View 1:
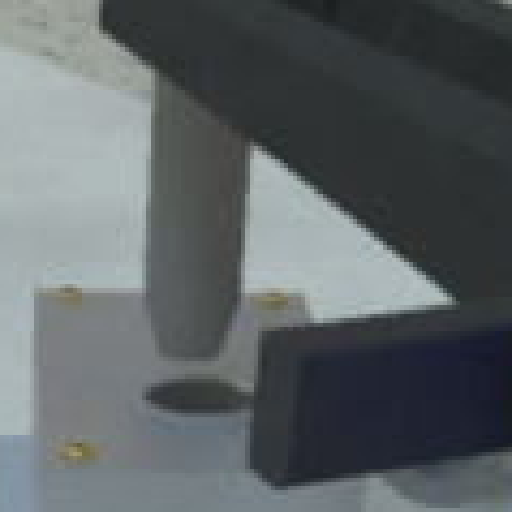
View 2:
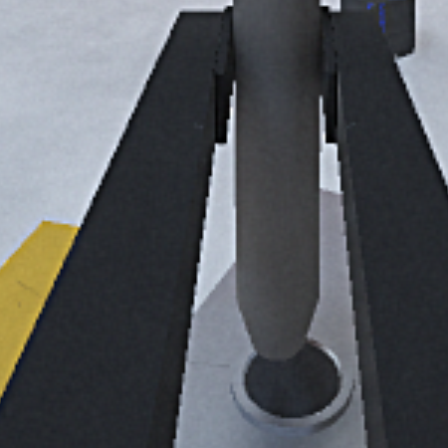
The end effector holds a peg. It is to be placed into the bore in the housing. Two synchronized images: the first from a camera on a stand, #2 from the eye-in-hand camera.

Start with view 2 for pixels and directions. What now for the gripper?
Shift the peg 2.4 mm right. Then guide it straight in.
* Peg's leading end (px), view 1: (189, 351)
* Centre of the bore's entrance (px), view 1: (200, 395)
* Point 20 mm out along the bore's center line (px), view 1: (207, 257)
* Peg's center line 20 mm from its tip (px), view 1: (196, 211)
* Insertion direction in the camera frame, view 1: [-0.01, 0.89, 0.45]
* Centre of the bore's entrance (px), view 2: (292, 374)
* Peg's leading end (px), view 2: (278, 339)
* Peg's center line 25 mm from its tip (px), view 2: (277, 199)
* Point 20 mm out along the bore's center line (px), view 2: (292, 264)
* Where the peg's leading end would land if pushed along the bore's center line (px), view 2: (278, 376)
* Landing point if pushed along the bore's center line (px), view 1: (186, 398)

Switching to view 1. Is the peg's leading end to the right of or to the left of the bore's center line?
Left
